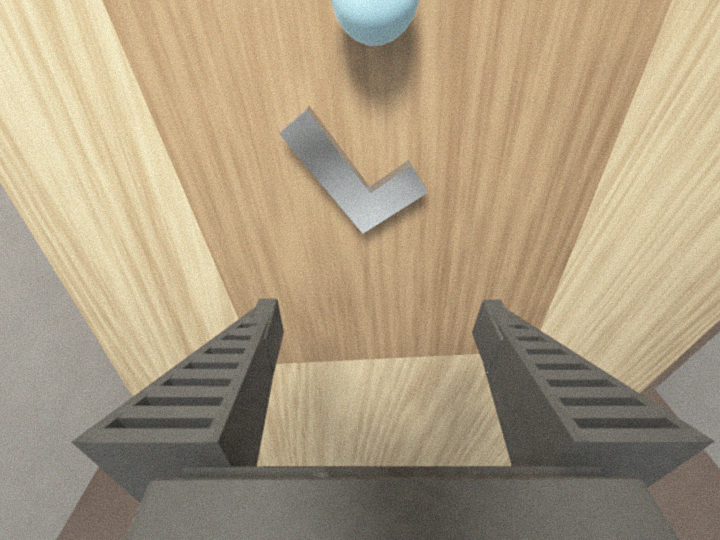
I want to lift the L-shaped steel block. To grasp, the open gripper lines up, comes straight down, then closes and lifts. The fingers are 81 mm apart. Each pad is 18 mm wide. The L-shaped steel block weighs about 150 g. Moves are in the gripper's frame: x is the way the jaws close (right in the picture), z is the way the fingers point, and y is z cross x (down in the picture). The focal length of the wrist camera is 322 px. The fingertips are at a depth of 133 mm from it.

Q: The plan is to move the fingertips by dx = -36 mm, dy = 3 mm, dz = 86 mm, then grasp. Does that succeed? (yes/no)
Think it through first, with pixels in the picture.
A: Open fingertips: (250, 219) and (379, 220)
Their height above the table: 2 mm
Way in: a finger hits the L-shaped steel block at (388, 216).
Answer: no
